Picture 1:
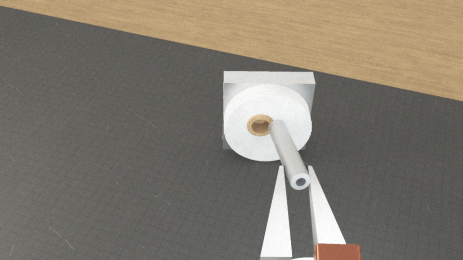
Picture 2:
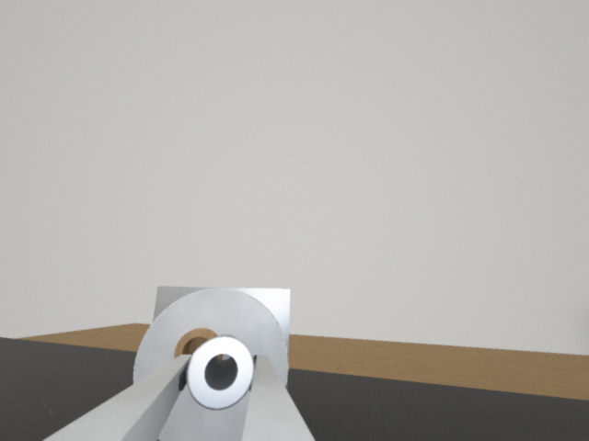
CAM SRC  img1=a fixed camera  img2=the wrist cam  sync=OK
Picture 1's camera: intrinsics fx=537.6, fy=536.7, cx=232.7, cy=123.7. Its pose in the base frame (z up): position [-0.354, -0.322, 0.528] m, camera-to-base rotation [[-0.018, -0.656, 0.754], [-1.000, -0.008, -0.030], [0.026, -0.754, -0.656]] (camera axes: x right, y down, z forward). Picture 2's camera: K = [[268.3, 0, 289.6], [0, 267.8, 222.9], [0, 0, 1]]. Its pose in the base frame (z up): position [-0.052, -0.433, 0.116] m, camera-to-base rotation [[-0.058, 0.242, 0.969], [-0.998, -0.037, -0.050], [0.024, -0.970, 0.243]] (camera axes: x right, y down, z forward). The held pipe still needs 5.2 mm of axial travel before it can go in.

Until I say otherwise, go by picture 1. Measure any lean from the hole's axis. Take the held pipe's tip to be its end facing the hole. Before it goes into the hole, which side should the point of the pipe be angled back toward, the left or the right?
It should be angled back toward the right.

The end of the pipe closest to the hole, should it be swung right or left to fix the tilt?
It should be swung right.

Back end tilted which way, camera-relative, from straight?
Toward the camera.

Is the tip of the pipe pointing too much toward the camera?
No
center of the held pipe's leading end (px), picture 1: x=276, y=127
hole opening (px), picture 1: x=260, y=126
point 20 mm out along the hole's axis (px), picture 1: x=261, y=136
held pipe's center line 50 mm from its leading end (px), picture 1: x=286, y=149
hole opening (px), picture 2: x=198, y=353
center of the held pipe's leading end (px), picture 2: x=224, y=351
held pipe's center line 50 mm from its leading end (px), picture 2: x=223, y=356
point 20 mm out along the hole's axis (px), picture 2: x=190, y=360
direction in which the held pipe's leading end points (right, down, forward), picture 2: [-0.21, 0.37, 0.91]
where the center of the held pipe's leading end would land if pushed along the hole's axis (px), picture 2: x=226, y=349
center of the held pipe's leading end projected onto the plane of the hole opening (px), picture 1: x=276, y=124

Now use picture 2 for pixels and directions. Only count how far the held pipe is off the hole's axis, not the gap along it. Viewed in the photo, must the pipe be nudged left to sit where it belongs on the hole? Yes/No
Yes

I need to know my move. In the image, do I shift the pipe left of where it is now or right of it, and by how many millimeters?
Left of it, 20 mm
